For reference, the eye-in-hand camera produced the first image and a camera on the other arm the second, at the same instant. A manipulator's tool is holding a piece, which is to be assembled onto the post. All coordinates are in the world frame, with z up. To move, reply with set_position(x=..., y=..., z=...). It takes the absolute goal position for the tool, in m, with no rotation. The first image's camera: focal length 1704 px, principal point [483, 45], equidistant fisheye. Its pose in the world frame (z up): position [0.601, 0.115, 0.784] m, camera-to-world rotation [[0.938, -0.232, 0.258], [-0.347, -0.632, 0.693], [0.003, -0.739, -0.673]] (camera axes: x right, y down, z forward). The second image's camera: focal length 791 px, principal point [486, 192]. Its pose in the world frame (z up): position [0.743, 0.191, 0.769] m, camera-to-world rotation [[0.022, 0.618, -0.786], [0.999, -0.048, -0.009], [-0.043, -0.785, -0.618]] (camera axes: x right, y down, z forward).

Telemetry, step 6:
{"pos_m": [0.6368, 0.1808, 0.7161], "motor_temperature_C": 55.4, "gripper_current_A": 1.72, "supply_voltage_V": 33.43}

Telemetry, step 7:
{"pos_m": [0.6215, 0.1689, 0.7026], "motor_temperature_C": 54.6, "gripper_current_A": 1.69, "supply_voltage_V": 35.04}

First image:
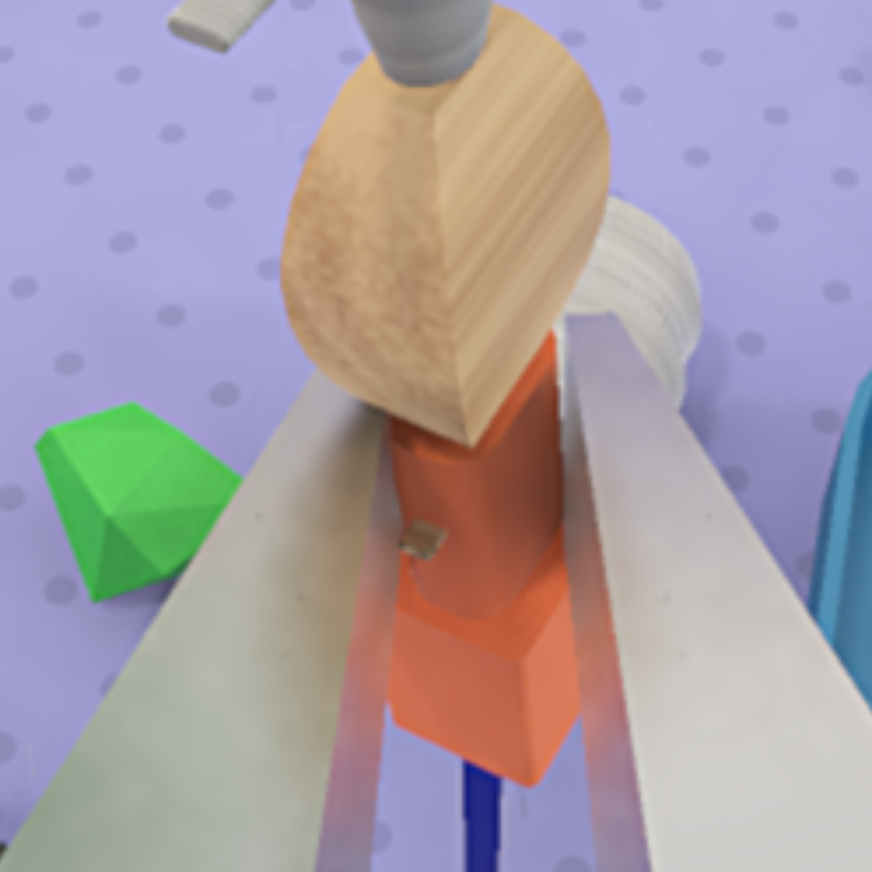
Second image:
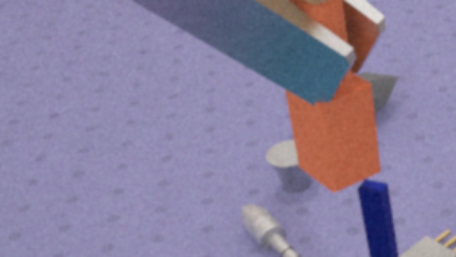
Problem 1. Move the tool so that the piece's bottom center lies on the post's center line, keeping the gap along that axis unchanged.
set_position(x=0.6219, y=0.1747, z=0.7026)

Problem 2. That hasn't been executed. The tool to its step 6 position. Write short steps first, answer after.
Now at [0.6215, 0.1689, 0.7026]
Move by [0.0153, 0.0119, 0.0135]
x: 0.6215 + 0.0153 = 0.6368
y: 0.1689 + 0.0119 = 0.1808
z: 0.7026 + 0.0135 = 0.7161
Final answer: set_position(x=0.6368, y=0.1808, z=0.7161)
